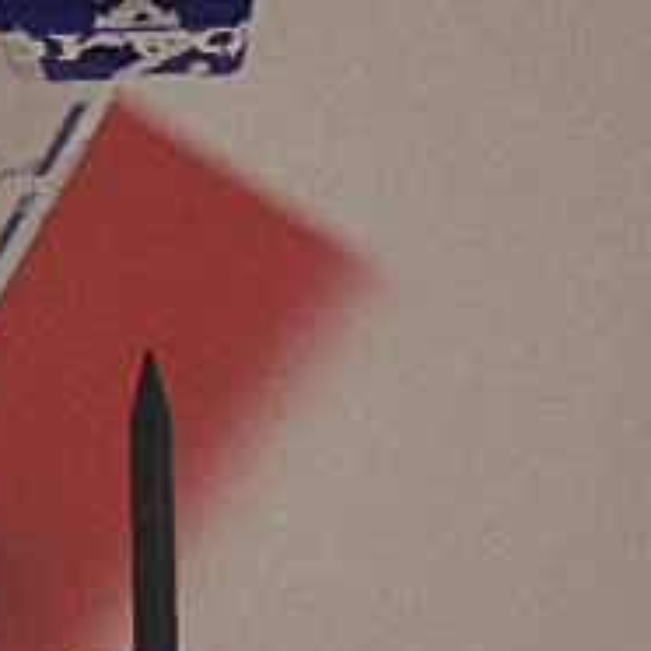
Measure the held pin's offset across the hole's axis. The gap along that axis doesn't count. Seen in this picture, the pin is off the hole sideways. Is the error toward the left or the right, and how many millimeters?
Toward the right, 3.2 mm
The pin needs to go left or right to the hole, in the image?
Left
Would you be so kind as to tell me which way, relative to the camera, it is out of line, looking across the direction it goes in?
Away from the camera
